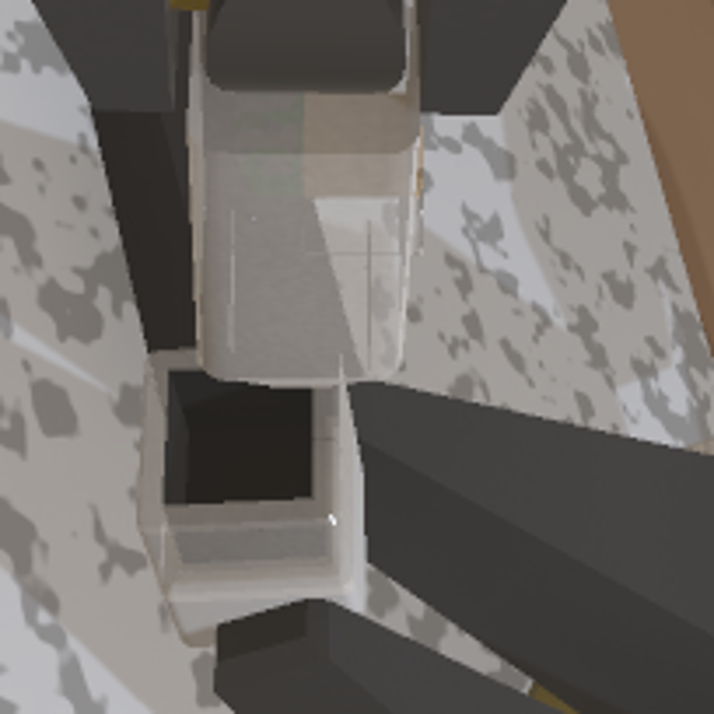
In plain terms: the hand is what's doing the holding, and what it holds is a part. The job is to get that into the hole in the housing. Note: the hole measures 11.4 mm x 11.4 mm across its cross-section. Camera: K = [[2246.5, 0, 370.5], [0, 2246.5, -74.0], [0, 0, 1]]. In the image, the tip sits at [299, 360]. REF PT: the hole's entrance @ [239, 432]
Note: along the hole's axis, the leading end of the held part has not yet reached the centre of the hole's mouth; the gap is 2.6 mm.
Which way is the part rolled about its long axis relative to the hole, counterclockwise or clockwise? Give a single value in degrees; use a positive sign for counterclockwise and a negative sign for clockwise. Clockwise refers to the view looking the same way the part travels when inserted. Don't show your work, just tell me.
0
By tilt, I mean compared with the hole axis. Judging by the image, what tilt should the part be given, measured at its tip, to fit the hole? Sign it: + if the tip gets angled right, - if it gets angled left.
7°
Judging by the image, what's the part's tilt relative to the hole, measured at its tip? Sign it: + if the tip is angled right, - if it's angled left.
-7°
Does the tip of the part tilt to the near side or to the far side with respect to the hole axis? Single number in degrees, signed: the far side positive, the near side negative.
-1
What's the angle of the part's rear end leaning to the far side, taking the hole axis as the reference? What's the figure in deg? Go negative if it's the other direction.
1
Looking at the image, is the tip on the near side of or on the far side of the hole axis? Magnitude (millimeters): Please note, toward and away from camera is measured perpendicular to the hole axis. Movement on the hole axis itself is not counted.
3 mm to the far side
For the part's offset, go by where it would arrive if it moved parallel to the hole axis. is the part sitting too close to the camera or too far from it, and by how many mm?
too far from the camera, 3 mm
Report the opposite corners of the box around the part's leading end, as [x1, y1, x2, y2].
[269, 334, 328, 386]
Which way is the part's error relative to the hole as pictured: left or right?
Right
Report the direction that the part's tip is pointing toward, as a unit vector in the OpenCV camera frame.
[-0.03, 0.67, 0.74]
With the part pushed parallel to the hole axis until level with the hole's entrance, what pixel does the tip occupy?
[303, 376]
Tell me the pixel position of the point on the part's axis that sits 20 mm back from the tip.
[302, 209]
